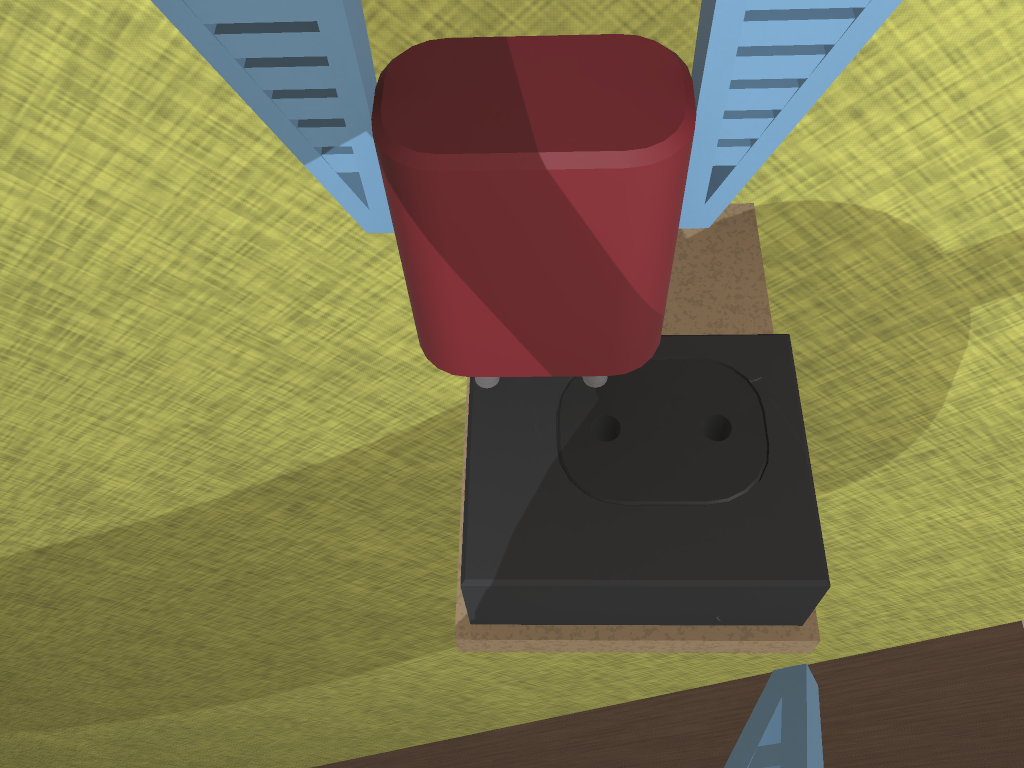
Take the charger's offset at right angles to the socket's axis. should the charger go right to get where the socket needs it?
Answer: yes

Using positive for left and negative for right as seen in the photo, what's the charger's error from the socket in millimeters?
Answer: +21.4 mm

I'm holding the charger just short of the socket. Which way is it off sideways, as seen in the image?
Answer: Left.

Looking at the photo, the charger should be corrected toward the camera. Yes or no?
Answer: Yes
